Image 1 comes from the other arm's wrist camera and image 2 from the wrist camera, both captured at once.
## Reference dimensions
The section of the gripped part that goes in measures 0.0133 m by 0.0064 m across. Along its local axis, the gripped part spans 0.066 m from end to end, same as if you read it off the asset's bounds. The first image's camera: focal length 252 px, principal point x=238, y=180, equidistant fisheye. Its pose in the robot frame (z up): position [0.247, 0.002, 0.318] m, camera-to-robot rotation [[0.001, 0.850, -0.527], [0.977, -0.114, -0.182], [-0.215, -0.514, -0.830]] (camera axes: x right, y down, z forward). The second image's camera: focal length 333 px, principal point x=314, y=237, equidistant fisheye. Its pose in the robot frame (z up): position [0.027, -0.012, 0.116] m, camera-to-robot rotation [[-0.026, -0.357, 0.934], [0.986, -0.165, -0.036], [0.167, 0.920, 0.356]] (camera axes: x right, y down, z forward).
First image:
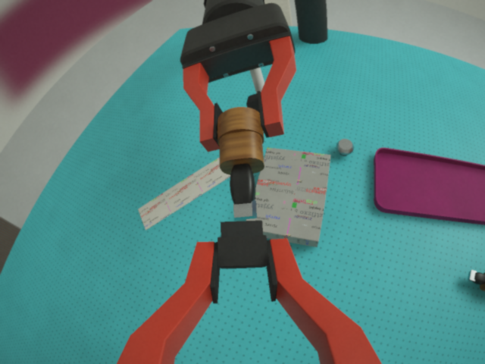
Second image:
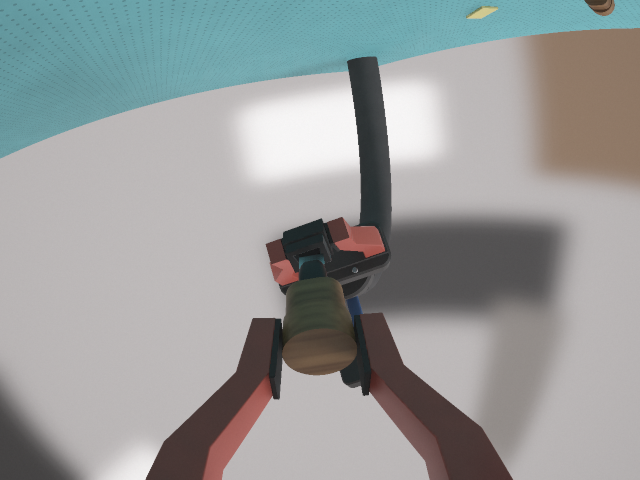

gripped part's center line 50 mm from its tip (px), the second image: x=317, y=325
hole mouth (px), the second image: x=308, y=257
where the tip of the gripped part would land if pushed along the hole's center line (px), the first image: x=244, y=223
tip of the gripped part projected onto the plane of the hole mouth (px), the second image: x=311, y=256
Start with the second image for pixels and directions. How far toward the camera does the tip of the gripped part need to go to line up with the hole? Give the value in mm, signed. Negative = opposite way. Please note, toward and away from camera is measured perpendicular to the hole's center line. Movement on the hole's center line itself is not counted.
-0.5
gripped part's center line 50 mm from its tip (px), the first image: x=240, y=140
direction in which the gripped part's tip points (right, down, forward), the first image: [0.03, 0.92, -0.38]
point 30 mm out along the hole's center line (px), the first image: x=239, y=174
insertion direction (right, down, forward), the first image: [0.03, 0.92, -0.40]
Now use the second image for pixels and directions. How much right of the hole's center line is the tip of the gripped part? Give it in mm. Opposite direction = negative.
1.6
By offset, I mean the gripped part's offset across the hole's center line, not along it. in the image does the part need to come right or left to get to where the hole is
left
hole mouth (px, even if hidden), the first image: x=241, y=224
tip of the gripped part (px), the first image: x=244, y=218
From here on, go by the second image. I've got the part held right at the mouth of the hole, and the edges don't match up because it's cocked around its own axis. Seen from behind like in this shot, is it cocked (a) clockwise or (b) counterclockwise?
a
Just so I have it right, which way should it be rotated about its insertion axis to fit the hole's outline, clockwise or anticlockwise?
Anticlockwise
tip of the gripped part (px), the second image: x=311, y=259
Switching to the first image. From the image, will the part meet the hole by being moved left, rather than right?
Yes
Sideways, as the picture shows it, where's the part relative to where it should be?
Too far right
